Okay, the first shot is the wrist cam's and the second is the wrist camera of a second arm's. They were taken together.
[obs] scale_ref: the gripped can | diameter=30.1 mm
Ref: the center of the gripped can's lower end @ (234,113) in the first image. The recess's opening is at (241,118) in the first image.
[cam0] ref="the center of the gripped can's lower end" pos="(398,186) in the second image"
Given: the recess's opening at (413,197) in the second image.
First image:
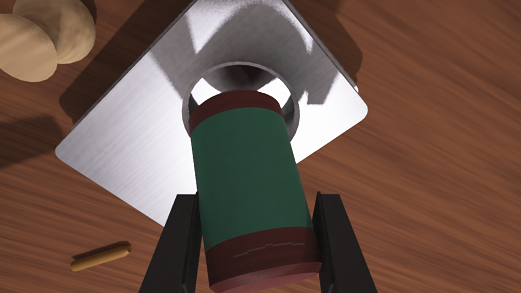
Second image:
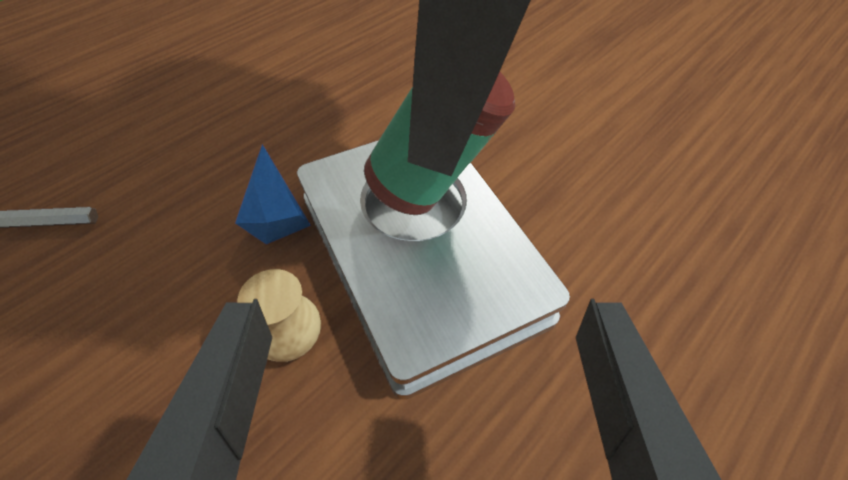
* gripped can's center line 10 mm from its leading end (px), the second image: (411,168)
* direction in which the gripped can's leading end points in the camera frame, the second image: [-0.50, 0.56, 0.66]
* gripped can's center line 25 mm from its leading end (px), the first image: (248,185)

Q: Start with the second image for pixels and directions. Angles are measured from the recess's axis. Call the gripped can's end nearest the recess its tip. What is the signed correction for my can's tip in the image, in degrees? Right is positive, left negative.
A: 29.4°

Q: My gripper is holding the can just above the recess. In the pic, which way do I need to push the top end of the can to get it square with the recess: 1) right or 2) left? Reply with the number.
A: 2
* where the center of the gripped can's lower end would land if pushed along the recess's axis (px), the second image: (398,197)
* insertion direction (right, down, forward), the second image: [-0.01, 0.59, 0.81]
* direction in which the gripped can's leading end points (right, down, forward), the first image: [-0.19, -0.88, 0.44]
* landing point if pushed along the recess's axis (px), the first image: (235,104)

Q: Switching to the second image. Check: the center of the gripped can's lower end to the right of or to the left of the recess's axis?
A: left

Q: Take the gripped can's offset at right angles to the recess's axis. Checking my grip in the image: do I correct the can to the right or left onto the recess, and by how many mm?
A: Right, 6 mm
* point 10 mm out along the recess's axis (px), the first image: (239,133)

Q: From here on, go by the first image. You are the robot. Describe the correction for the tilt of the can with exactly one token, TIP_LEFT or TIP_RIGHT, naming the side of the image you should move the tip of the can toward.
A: TIP_RIGHT

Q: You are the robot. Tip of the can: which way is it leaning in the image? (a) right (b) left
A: b
